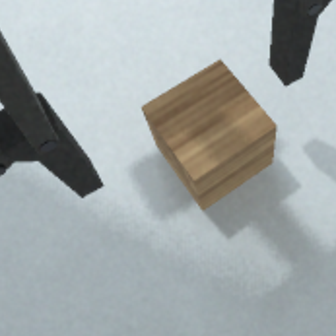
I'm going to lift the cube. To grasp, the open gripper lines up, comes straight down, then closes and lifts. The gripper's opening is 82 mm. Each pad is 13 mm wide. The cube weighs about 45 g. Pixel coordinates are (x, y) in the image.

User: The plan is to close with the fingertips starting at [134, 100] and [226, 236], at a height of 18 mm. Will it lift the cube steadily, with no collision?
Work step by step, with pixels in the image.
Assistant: Way in: clear.
The fingers overlap it by 24 mm from their tips.
Width at the pads: 41 mm
Once gripped, the pads press on it head-on.
Weight: about 45 g
Center of mass: [211, 136], 19 mm horizontally from the middle of where it's gripped
The pads can hold that.
Answer: Yes
